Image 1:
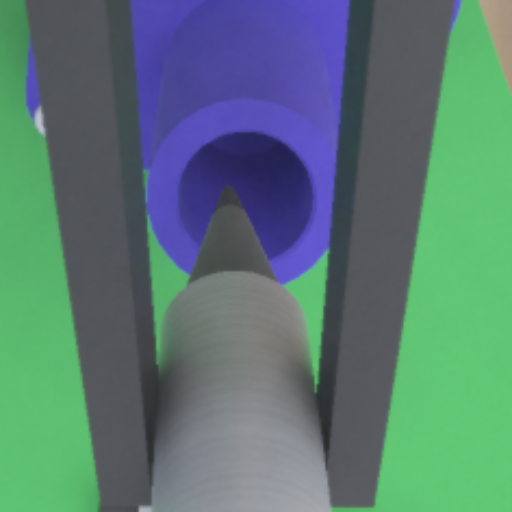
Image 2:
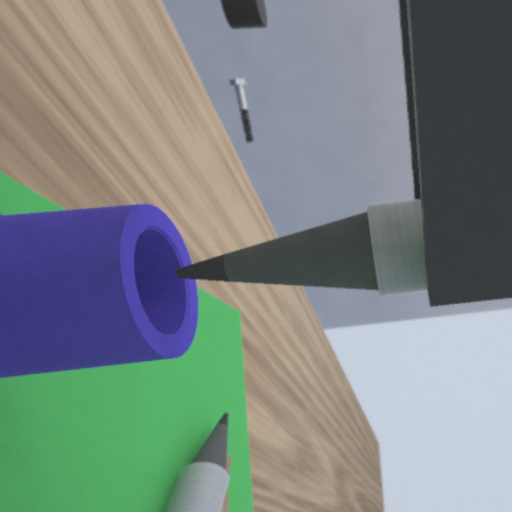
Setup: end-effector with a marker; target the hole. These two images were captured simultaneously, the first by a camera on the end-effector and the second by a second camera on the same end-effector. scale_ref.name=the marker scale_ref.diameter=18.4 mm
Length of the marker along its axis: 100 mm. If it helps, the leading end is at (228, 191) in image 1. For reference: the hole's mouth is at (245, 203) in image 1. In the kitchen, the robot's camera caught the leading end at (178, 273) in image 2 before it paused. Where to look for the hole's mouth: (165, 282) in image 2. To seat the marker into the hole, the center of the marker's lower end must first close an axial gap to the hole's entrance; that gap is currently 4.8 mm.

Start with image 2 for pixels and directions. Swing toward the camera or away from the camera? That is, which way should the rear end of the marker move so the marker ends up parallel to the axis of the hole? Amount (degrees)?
1° toward
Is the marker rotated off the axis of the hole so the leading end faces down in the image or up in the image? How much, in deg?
1° down
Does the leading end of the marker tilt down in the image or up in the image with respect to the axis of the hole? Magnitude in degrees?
1° down
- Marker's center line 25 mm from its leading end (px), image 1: (232, 283)
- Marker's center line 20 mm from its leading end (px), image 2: (284, 261)
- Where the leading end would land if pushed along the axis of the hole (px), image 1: (228, 176)
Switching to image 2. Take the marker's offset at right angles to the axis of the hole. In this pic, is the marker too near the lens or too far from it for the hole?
Too near
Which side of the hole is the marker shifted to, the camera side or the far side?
The camera side, 4.6 mm.
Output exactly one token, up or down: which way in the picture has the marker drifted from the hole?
up
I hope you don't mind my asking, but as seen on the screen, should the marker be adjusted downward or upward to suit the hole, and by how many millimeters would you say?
Downward, 1.5 mm
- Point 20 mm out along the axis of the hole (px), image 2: (267, 272)
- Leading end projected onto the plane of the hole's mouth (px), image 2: (152, 276)
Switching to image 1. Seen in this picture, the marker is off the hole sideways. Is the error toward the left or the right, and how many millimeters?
Toward the left, 2.5 mm
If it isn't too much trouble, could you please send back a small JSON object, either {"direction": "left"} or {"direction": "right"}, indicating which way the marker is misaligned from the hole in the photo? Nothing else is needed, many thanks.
{"direction": "left"}
